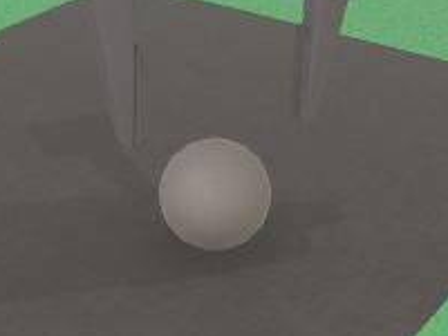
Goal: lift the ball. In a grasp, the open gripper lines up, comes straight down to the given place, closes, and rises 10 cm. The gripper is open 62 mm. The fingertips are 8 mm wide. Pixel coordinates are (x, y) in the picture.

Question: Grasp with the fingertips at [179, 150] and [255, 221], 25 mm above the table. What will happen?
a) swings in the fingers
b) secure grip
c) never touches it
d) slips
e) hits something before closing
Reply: b
